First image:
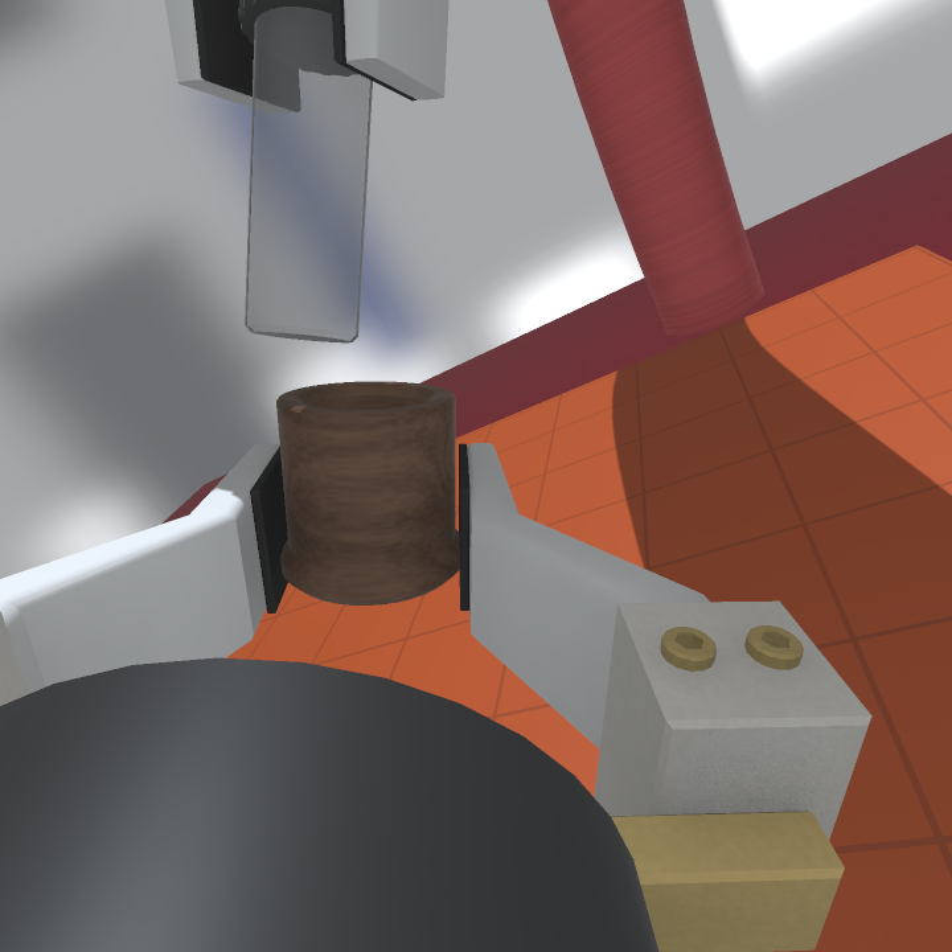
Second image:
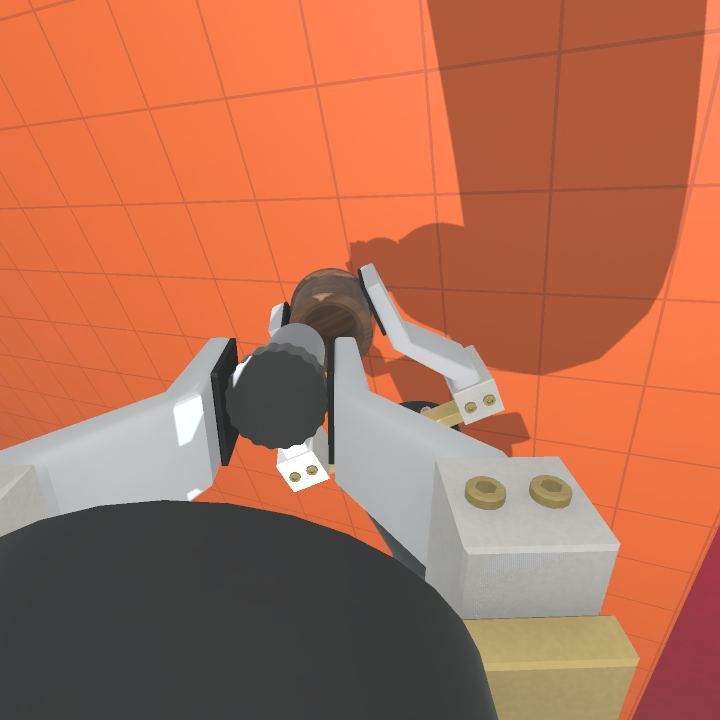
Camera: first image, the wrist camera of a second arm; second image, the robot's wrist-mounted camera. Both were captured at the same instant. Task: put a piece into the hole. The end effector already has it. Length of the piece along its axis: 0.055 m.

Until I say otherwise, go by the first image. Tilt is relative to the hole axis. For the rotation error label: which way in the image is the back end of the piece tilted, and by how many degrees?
Right, 6.3°
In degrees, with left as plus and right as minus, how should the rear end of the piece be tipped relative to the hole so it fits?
+6.3°
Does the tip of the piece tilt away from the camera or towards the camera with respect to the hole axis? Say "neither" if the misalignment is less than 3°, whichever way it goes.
towards
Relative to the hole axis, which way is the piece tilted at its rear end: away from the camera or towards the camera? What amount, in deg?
8.9° away
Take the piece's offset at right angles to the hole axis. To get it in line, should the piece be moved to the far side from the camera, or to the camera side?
To the camera side, 4.4 mm.
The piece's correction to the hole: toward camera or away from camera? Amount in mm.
Toward camera, 4.4 mm.
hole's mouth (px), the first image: (367, 395)
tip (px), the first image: (302, 337)
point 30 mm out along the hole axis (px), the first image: (358, 199)
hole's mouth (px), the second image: (330, 334)
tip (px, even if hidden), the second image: (297, 350)
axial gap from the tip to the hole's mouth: 9.2 mm
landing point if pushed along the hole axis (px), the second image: (299, 339)
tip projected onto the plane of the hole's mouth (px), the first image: (306, 392)
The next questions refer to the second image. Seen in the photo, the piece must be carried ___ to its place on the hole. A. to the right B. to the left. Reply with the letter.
A
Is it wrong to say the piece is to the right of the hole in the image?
Yes
